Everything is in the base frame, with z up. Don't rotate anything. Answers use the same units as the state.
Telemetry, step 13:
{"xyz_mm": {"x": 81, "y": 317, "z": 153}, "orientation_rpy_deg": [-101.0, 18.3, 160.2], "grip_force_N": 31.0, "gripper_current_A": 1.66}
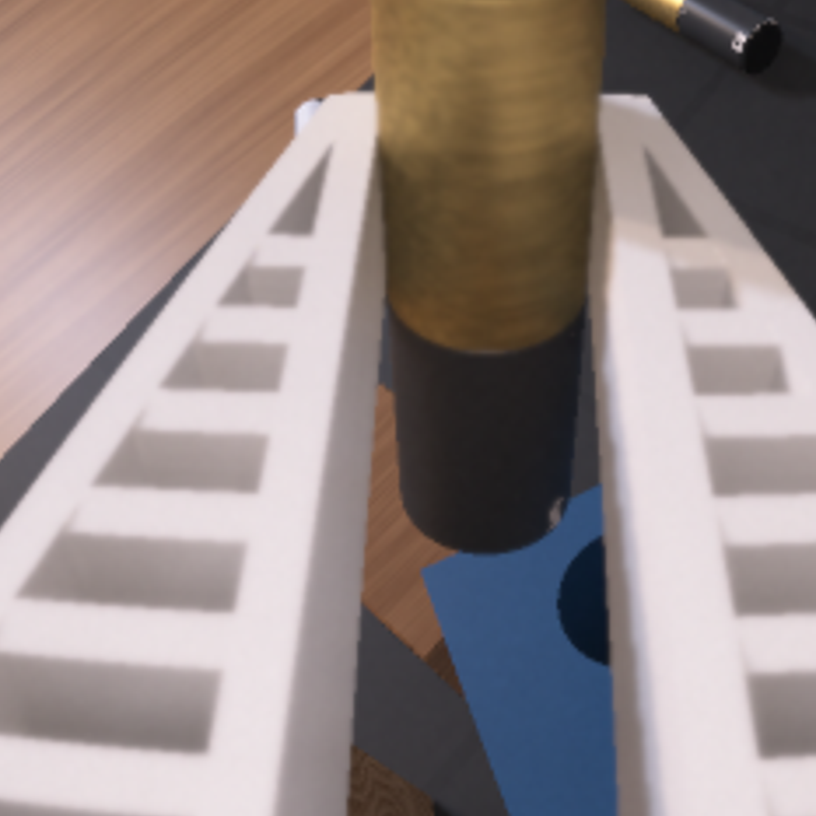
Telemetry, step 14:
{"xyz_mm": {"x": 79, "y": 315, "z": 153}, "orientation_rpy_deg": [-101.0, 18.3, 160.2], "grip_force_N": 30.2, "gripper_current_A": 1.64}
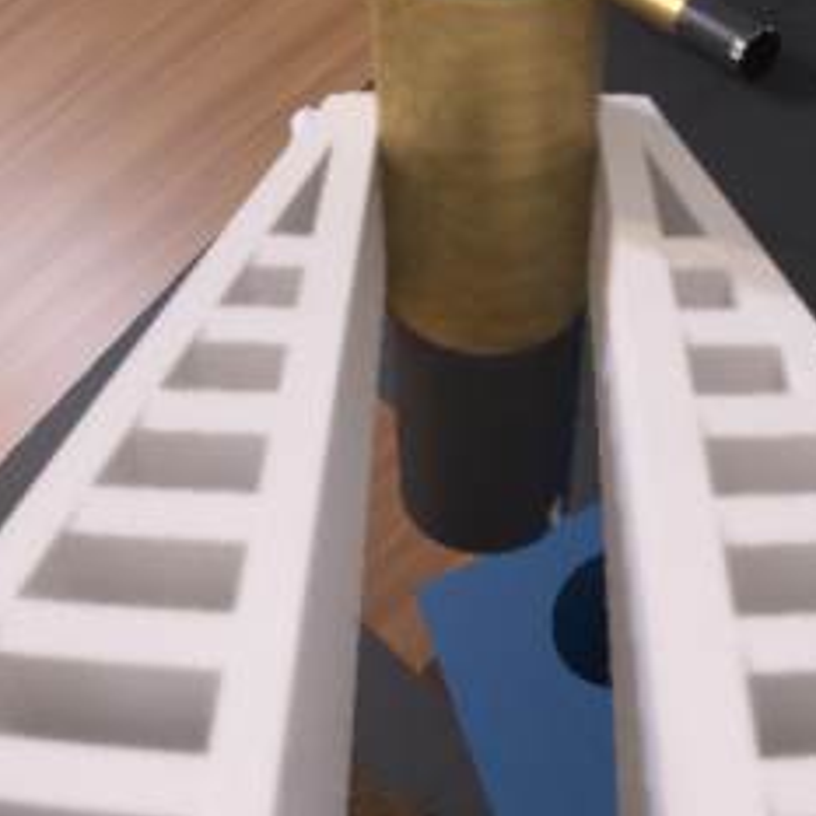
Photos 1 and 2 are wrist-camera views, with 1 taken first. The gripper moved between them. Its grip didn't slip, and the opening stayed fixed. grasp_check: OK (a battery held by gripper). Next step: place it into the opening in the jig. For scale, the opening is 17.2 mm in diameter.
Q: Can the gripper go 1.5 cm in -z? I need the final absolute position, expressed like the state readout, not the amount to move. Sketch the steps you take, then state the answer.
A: Now at {"x": 79, "y": 315, "z": 153}
Move by {"x": 0, "y": 0, "z": -15}
x: 79 + 0 = 79
y: 315 + 0 = 315
z: 153 - 15 = 138
So: {"x": 79, "y": 315, "z": 138}
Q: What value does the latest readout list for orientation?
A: [-101.0, 18.3, 160.2]
